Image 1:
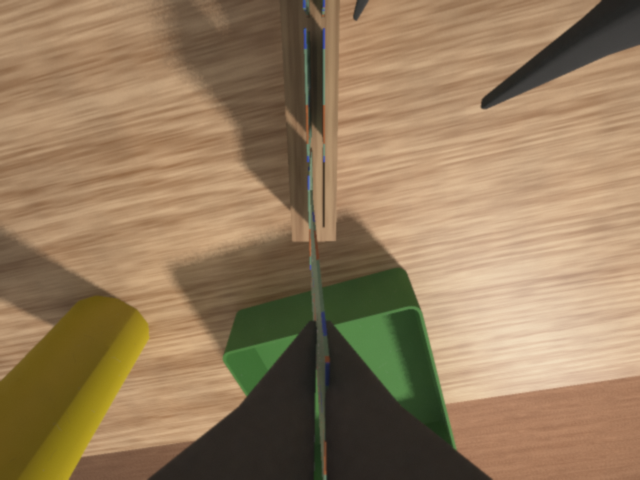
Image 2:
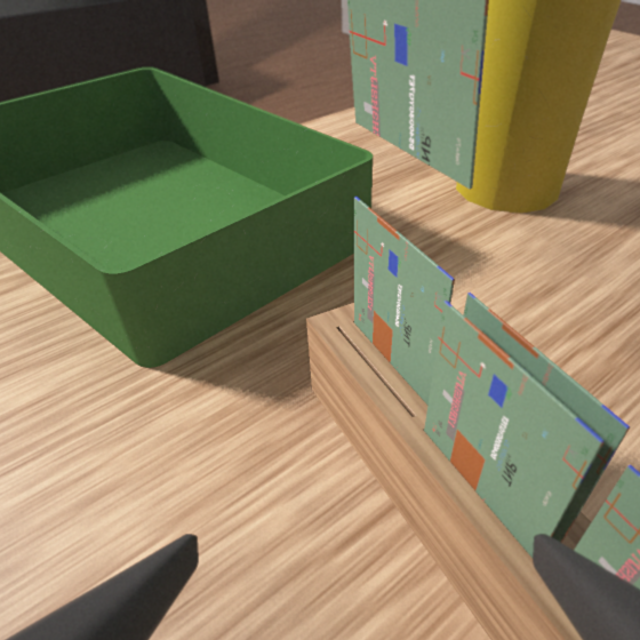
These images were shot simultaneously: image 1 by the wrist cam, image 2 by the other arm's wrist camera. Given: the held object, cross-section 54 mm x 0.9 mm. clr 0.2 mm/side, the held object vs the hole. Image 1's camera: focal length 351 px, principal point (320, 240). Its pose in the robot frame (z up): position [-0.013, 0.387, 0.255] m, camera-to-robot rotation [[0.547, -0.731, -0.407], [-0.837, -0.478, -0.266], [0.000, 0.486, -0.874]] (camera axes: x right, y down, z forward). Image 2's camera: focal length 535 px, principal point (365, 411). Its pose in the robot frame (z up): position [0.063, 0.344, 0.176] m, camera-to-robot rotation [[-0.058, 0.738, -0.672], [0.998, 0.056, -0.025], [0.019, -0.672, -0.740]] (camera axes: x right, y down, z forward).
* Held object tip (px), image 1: (311, 245)
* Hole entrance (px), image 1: (323, 189)
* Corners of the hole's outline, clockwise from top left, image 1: (322, 149), (324, 149), (324, 226), (322, 226)
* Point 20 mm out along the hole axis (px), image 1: (323, 201)
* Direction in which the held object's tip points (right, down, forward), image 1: [-0.06, -0.53, 0.85]
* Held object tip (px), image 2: (407, 152)
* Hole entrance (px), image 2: (373, 368)
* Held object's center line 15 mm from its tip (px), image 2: (407, 87)
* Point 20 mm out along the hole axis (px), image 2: (374, 325)
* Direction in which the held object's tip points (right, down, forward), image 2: [0.06, 0.68, 0.73]
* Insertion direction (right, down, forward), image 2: [-0.02, 0.67, 0.74]
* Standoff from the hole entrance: 76.9 mm
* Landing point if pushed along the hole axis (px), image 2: (391, 367)
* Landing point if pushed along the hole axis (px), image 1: (314, 185)
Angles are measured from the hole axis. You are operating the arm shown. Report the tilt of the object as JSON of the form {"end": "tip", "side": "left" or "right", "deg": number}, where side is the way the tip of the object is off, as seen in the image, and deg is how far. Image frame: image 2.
{"end": "tip", "side": "right", "deg": 4}
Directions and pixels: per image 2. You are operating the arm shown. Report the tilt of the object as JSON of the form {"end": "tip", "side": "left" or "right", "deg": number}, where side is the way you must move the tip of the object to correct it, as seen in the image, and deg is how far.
{"end": "tip", "side": "left", "deg": 4}
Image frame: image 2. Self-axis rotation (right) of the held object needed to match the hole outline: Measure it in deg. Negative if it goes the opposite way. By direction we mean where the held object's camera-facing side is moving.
0
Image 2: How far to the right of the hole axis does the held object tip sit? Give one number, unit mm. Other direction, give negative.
6.7
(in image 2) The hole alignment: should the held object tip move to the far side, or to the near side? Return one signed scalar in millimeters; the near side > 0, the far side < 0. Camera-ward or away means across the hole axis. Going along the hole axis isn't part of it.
0.7
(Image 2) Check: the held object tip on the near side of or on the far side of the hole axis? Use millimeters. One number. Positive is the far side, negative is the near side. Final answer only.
0.7
